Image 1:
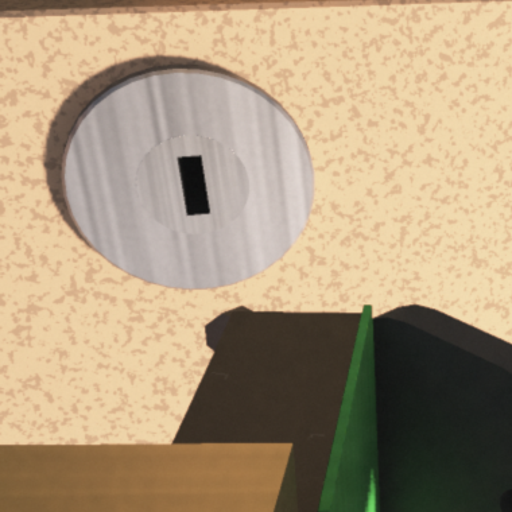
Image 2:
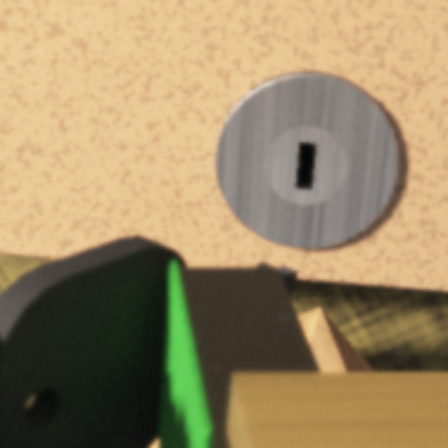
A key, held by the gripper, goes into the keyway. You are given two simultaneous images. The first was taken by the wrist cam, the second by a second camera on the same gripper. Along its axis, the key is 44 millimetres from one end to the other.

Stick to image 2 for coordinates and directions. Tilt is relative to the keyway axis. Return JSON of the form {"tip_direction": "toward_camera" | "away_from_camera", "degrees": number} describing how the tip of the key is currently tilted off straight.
{"tip_direction": "away_from_camera", "degrees": 3}
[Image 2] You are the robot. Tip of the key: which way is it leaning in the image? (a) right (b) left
a
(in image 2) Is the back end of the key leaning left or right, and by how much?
Left, 33°
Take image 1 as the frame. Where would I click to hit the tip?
x=215, y=331
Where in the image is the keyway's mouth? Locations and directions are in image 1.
x=194, y=185
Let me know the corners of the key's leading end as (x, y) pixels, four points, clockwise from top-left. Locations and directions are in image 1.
x=204, y=325, x=224, y=318, x=226, y=337, x=206, y=345
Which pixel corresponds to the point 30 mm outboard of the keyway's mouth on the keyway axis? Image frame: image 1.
x=201, y=286
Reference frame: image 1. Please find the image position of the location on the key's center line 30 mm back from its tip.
x=445, y=455
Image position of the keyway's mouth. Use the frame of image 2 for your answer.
x=305, y=166
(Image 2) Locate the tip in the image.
x=289, y=276
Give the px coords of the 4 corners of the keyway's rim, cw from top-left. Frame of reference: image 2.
x=298, y=141, x=317, y=143, x=312, y=190, x=295, y=188
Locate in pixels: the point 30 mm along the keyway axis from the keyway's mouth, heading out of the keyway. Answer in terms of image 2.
x=300, y=241
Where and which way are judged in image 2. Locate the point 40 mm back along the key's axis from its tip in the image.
x=24, y=404
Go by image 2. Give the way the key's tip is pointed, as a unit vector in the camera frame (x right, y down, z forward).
[0.64, -0.28, 0.72]
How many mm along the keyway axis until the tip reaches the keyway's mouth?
40.6 mm
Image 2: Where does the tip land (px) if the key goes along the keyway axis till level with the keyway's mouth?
x=300, y=165
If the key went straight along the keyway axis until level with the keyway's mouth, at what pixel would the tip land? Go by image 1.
x=201, y=184
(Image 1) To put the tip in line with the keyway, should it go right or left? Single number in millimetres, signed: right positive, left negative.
-0.9
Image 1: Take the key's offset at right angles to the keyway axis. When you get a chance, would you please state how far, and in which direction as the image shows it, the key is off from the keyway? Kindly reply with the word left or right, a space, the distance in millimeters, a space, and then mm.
right 0.9 mm
